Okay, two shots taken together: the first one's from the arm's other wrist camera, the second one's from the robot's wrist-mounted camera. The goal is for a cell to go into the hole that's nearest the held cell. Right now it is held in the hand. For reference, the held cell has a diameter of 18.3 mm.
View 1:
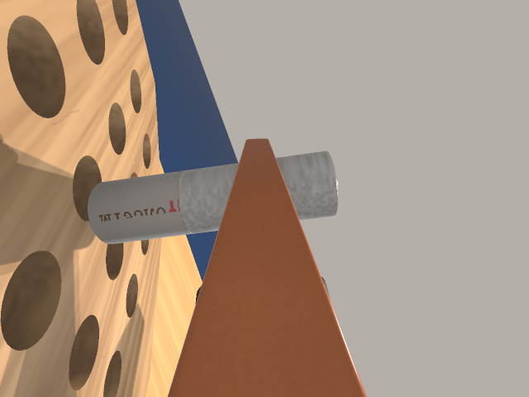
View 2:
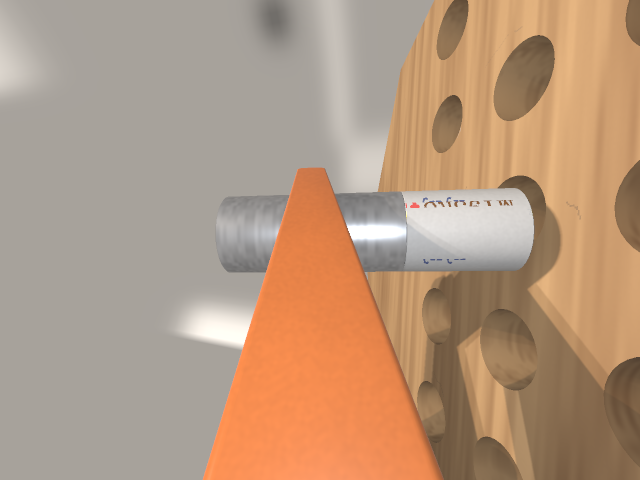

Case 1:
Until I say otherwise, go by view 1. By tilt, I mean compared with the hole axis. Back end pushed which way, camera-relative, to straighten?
Away from the camera.
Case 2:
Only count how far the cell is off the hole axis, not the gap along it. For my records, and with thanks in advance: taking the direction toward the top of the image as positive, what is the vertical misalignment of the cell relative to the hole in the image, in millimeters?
-7.0 mm
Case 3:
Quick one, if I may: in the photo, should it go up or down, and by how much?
Up, 7.0 mm
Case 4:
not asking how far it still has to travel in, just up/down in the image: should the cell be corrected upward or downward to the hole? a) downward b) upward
b
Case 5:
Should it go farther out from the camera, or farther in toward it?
Farther in toward the camera, 1.3 mm.
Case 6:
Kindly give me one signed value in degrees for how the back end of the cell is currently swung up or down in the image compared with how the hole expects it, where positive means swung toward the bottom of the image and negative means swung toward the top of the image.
-8°
